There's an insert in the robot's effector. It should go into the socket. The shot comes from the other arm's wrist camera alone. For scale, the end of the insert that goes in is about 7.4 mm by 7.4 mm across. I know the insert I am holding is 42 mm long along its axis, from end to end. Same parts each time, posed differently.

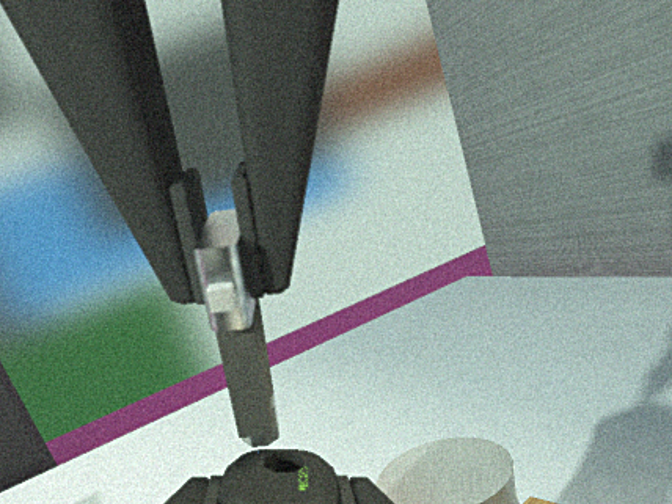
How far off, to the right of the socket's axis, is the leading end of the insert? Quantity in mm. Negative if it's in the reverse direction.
-4.4
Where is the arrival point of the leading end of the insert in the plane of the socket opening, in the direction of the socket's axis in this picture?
x=261, y=448

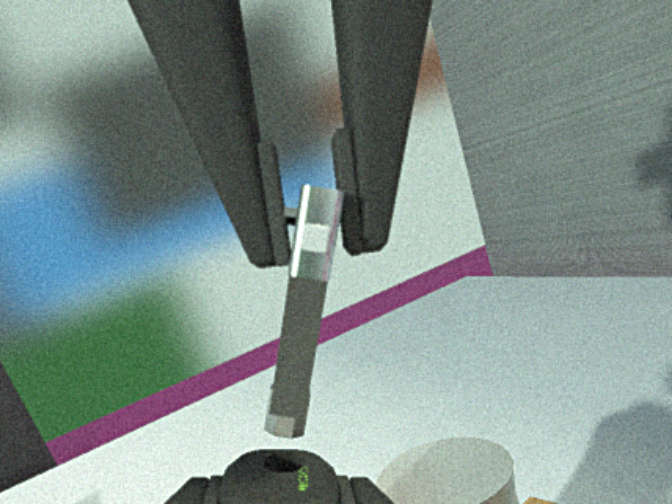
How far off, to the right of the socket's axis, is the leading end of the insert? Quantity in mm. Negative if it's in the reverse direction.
0.0
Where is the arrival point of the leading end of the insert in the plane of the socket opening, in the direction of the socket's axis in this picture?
x=284, y=466

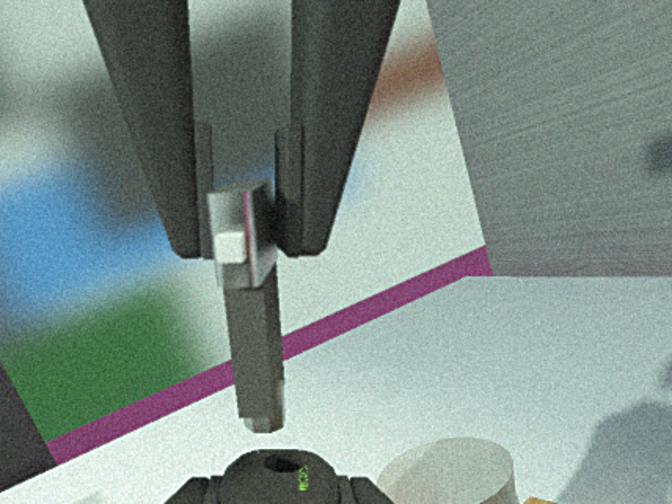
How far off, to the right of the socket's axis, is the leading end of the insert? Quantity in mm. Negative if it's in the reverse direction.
-3.4
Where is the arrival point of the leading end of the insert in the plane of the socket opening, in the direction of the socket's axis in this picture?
x=265, y=463

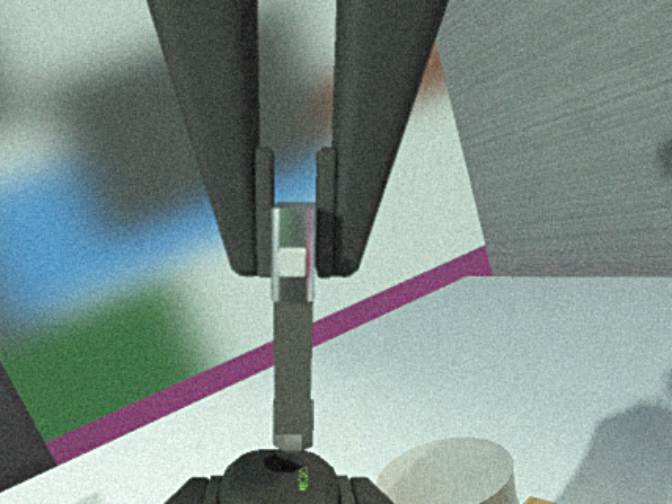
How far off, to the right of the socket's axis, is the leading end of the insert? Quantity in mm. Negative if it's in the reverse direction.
1.7
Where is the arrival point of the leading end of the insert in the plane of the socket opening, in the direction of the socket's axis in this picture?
x=293, y=467
